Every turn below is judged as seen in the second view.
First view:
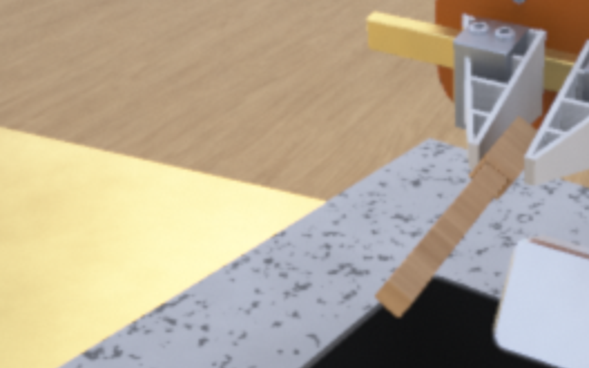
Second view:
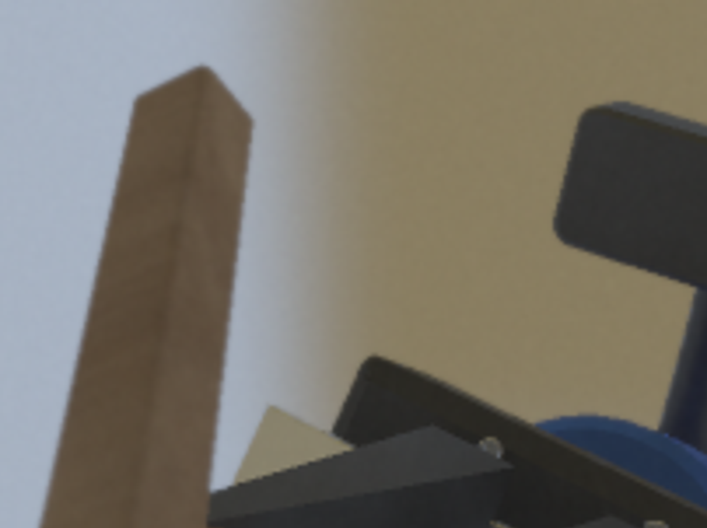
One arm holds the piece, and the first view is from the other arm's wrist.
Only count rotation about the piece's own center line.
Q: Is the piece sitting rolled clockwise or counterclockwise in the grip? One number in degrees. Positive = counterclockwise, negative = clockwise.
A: +31
